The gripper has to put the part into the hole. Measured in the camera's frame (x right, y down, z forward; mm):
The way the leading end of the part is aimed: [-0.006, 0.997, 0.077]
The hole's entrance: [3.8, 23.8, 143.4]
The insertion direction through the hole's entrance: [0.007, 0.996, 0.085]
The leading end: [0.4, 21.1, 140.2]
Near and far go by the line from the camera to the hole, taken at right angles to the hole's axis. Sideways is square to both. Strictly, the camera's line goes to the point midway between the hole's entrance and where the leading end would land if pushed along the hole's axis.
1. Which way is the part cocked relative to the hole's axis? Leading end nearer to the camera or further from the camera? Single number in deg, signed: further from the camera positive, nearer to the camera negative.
0
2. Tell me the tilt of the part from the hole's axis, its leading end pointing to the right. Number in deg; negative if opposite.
-1
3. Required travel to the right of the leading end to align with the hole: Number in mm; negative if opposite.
3.3
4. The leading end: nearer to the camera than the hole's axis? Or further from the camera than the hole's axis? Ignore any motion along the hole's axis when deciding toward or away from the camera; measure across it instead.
Nearer
